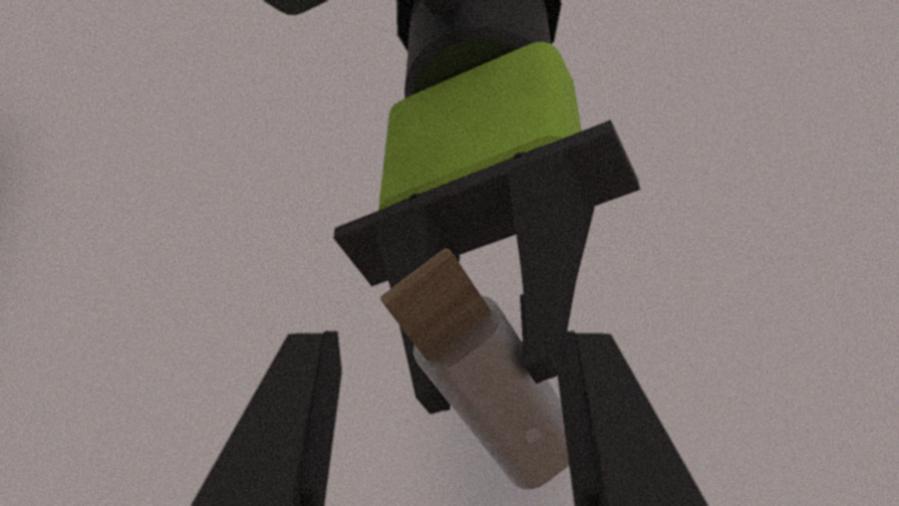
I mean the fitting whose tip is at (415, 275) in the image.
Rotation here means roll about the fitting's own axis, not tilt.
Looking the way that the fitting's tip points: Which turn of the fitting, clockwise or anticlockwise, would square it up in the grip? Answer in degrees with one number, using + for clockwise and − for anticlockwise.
-28

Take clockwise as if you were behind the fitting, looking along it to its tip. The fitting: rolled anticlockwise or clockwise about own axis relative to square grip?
clockwise

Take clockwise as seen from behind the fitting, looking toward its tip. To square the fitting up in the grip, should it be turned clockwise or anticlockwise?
anticlockwise
